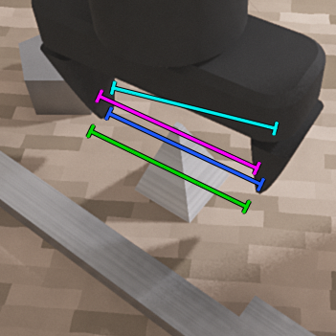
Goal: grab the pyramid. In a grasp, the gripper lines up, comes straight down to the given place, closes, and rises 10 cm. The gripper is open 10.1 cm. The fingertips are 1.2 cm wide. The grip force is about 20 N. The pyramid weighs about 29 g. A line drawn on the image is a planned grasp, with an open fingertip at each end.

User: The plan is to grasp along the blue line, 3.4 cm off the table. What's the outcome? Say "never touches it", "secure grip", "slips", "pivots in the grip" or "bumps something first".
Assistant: secure grip
